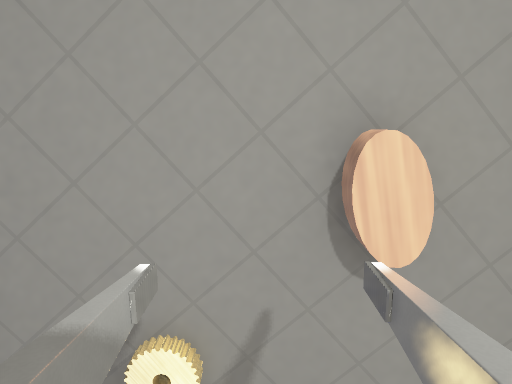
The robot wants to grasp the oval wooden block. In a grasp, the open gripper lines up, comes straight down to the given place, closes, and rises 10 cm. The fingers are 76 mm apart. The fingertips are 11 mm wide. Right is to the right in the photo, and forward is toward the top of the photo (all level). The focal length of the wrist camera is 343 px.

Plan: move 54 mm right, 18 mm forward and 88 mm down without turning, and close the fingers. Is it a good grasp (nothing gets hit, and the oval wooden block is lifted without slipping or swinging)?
No

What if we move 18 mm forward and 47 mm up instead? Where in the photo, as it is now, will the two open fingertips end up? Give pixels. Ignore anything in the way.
(93, 289) and (431, 287)

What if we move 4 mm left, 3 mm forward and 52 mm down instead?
(178, 227) and (325, 226)

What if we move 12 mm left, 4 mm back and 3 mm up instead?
(122, 288) and (330, 286)

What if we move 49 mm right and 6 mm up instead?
(293, 284) and (511, 282)

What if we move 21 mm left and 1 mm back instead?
(100, 277) and (305, 276)

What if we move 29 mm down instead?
(176, 248) and (344, 247)

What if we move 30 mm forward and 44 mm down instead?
(180, 177) and (339, 176)
